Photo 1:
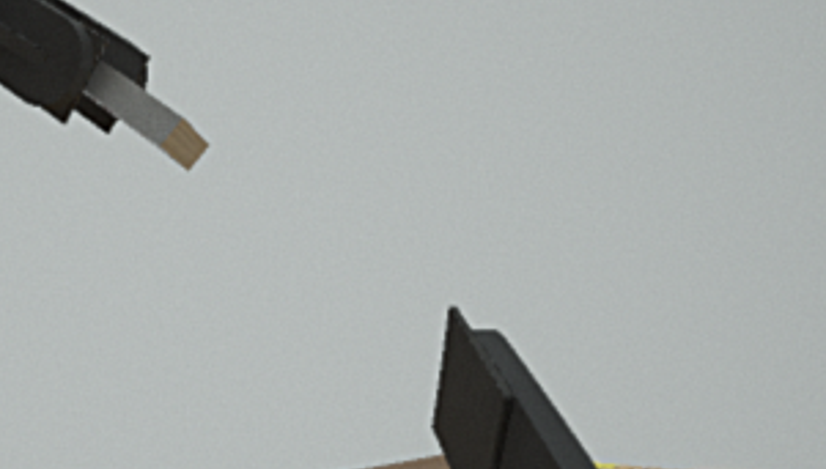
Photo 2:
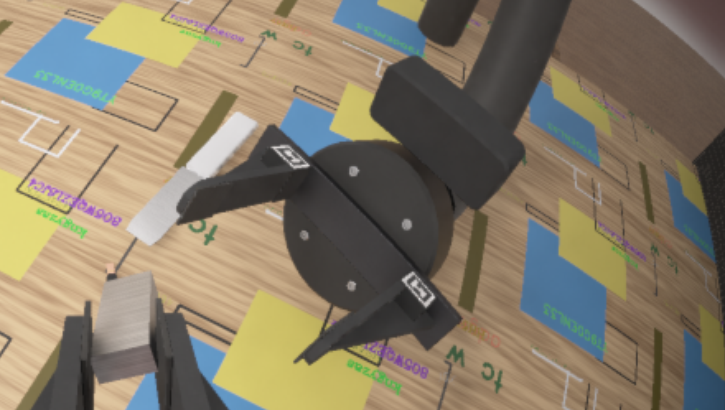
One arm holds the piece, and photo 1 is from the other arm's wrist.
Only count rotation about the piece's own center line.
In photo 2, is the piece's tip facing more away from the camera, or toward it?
away
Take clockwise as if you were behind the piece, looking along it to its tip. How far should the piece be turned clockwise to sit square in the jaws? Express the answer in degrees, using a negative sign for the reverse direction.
16
